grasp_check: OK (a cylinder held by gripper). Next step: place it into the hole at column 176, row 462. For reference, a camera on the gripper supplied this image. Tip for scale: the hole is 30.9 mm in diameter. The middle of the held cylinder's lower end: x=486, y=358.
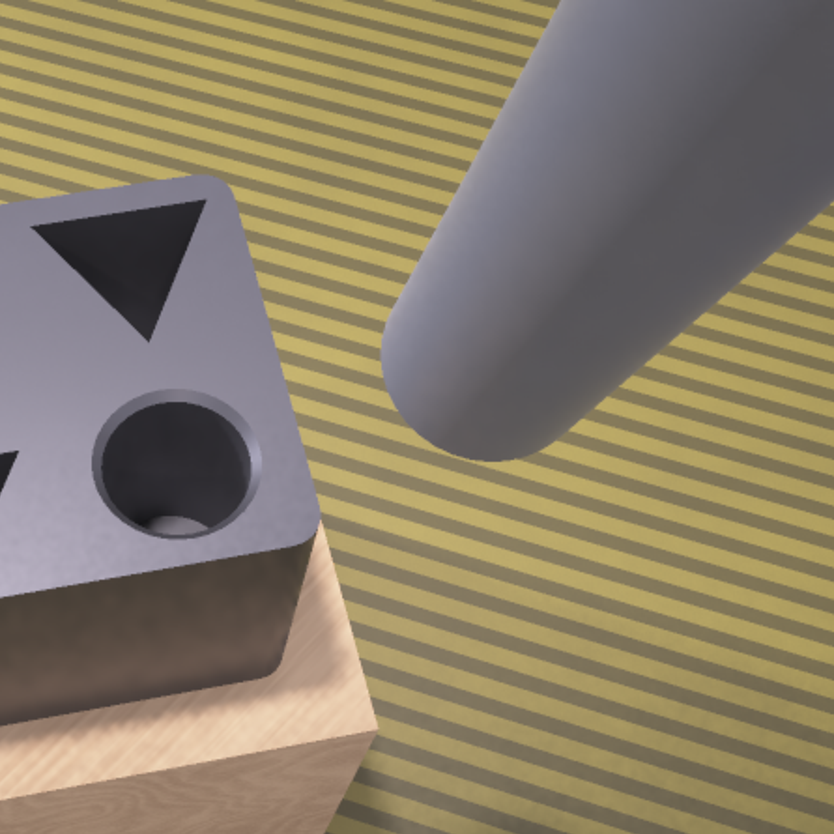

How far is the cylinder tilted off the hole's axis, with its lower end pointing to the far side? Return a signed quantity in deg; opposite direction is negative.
13

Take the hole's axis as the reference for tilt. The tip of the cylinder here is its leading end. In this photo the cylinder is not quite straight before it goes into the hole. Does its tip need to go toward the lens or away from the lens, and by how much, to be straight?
Toward the lens, 13°

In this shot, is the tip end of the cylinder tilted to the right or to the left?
It's tilted to the left.

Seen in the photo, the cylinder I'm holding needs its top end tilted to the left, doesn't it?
Yes

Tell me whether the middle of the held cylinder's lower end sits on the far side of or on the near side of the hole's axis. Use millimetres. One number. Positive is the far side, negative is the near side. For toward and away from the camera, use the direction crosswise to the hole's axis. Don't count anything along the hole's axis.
-16

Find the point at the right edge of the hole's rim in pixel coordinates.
x=250, y=478

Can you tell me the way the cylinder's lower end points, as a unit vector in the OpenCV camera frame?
[-0.02, 0.20, 0.98]

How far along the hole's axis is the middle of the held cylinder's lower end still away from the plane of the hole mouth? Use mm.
82 mm

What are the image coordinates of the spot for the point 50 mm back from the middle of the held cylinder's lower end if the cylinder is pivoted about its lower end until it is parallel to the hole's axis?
x=587, y=119

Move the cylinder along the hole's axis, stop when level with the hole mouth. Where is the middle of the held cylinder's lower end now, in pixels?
x=392, y=583

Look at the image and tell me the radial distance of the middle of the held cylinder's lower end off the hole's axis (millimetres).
50 mm
